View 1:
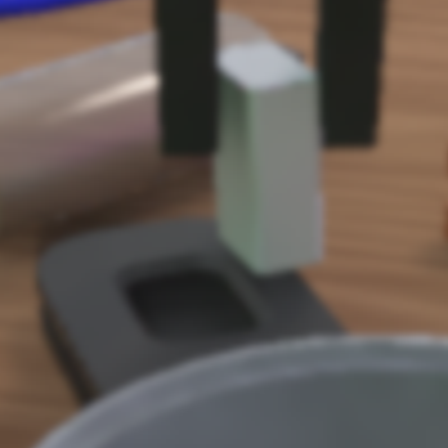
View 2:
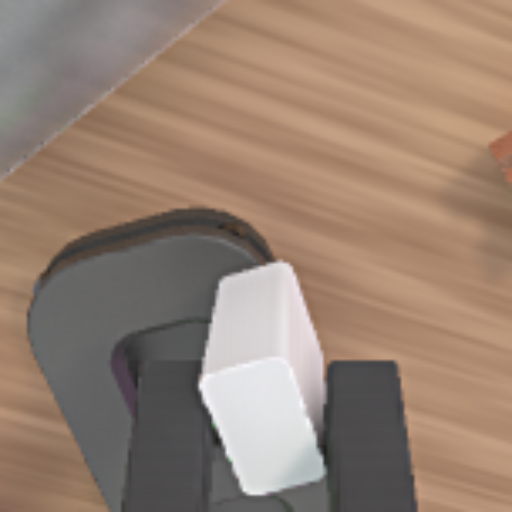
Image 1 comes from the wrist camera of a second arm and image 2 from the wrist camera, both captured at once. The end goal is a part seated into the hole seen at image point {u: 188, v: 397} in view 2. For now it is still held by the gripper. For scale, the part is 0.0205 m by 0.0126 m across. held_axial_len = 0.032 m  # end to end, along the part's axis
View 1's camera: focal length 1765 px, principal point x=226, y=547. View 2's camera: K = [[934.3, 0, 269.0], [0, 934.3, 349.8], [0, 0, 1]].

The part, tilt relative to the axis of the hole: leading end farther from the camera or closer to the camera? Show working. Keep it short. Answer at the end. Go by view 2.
If it were straight, the part would be seen about 29° from end-on
It's seen about 26° from end-on
Its back end leans 29 - 26 = 3° closer to the camera, so its leading end points farther from the camera
So: farther
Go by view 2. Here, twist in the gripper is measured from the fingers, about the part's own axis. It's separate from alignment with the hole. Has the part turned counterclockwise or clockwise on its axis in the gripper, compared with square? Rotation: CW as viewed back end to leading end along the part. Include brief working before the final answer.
Across its leading end, its midline runs from x=236, y=333 to x=308, y=313
Square in the fingers, that would run from x=234, y=322 to x=310, y=323
So it's rolled about 18° counterclockwise
So: counterclockwise
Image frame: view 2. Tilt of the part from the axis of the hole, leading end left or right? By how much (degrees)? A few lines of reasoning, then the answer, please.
Leading end at x=271, y=323
30 mm back along its center line: x=265, y=420
If it were straight, that would be at x=272, y=429
The difference has a component of 8.4 px left
At about 7.28 px/mm, that's 8.4 / 7.28 = 1.2 mm
Its back end leans asin(1.2 / 30) = 2° that way, so its leading end points right
So: right, 2°
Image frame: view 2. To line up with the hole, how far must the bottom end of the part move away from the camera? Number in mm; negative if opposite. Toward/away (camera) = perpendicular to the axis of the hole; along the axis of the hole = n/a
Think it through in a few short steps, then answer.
View 2: leading end at x=271, y=323, hole at x=188, y=397
View 1: leading end at x=270, y=247, hole at x=190, y=296
Let g be the gap along the axis, d the offset away from view 2's camera, and s the offset to the right in view 2
s ≈ 13.2 mm
In view 2 it looks -13.8 mm out along the axis: 0.56 g + 0.83 d - 0.06 s = -13.8
In view 1 it looks 7.9 mm out along the axis: 0.88 g - 0.47 d - 0.03 s = 7.9
Solving: g = 0.8 mm, d = -16.2 mm
So: +16.2
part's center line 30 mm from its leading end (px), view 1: x=262, y=79
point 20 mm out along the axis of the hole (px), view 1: x=186, y=185
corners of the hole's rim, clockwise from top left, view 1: x=117, y=271, x=216, y=254, x=267, y=321, x=162, y=341
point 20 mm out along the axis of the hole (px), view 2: x=179, y=468
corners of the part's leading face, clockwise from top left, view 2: x=215, y=279, x=289, y=257, x=326, y=365, x=255, y=384
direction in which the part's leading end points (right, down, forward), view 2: [0.03, -0.47, 0.88]
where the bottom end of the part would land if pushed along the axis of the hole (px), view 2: x=271, y=321
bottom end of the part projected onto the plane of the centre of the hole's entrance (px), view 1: x=270, y=251
